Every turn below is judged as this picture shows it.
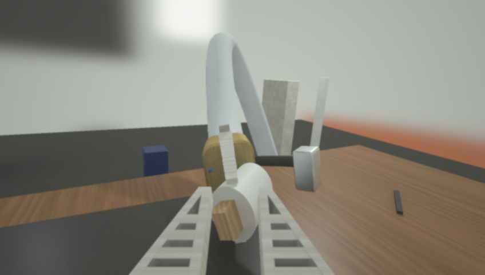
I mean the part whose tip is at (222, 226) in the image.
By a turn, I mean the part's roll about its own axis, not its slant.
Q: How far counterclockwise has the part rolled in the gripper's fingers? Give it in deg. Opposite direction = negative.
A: 9.7

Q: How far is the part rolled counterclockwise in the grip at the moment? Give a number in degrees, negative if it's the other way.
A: 9.7
